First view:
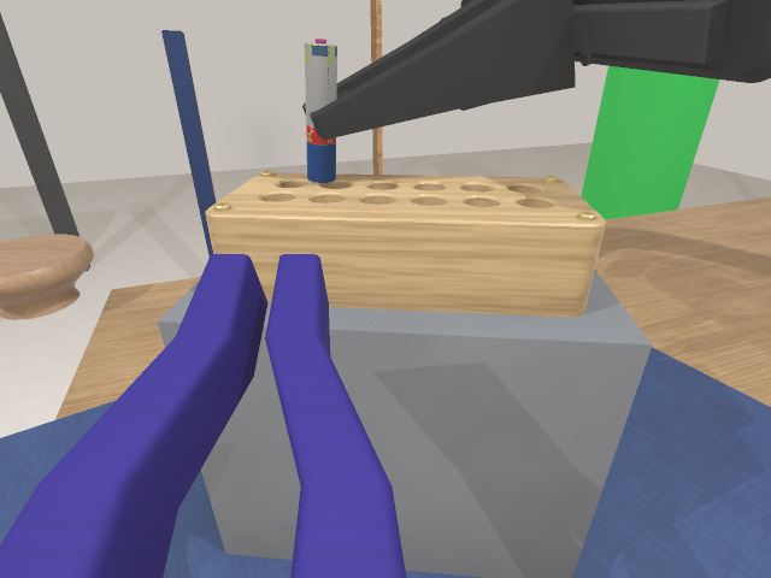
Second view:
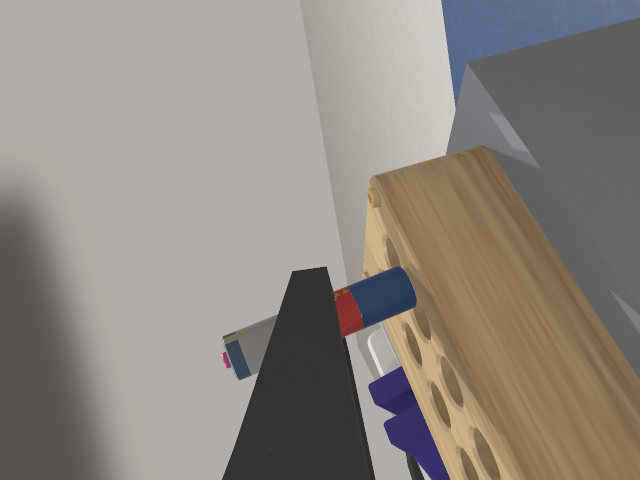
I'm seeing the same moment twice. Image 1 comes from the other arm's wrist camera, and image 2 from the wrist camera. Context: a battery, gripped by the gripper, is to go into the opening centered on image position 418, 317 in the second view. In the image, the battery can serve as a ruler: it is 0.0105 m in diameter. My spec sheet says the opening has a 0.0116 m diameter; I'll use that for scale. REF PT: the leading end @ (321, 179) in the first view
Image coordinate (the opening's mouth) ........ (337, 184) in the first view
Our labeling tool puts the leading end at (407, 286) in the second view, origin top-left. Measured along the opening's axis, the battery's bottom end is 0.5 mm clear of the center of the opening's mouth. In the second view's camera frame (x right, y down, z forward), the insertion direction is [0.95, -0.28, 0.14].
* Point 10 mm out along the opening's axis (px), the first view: (335, 155)
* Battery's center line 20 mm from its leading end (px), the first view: (321, 122)
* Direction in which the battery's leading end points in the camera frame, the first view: [-0.07, 0.86, 0.51]
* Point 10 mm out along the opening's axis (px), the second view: (378, 330)
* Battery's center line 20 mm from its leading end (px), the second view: (328, 318)
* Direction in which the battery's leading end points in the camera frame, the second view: [0.92, -0.36, 0.15]
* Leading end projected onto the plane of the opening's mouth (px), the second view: (409, 285)
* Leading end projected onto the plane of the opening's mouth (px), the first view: (321, 180)

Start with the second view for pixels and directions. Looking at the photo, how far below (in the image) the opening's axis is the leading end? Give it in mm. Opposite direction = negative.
-7.7

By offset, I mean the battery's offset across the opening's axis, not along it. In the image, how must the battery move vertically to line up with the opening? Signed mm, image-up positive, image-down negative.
-7.7 mm

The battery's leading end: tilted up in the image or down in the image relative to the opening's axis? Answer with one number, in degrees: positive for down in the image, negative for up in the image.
-5

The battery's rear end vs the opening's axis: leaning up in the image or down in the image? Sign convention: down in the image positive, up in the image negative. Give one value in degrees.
5
